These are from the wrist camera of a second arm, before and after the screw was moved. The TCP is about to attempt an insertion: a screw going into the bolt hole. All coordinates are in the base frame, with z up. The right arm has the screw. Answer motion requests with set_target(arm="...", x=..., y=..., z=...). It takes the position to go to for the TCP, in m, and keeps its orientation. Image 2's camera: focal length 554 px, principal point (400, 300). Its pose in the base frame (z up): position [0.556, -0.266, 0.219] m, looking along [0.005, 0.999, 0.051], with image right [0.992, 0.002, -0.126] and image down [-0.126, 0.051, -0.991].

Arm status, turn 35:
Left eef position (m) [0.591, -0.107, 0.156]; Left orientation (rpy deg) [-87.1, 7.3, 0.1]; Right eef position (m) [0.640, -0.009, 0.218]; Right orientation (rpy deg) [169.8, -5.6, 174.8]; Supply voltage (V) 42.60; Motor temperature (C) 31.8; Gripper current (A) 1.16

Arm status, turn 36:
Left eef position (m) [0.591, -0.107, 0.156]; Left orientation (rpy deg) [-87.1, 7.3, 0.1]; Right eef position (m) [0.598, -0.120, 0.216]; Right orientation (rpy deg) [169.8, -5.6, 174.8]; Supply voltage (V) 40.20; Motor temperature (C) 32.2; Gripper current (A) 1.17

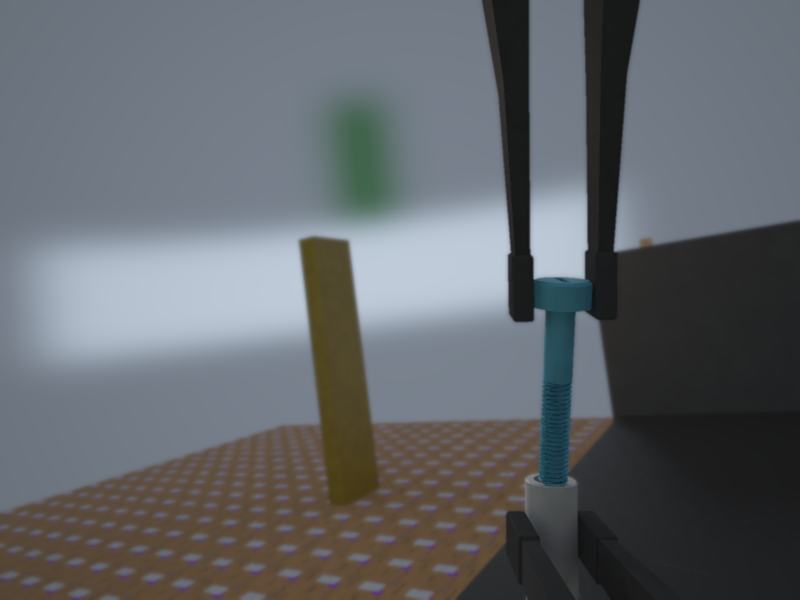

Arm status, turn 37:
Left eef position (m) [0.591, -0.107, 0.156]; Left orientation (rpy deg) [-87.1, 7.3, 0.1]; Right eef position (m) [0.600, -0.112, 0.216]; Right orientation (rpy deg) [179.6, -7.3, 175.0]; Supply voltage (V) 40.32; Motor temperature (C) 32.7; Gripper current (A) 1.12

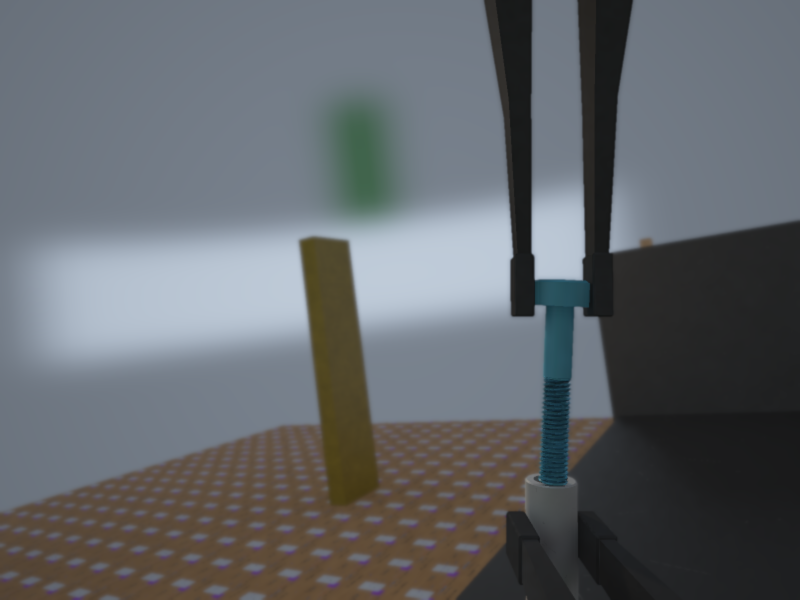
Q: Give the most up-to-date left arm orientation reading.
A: [-87.1, 7.3, 0.1]
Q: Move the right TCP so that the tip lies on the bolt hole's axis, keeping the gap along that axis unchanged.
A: set_target(arm="right", x=0.600, y=-0.109, z=0.216)
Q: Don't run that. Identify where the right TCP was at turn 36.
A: [0.598, -0.120, 0.216]
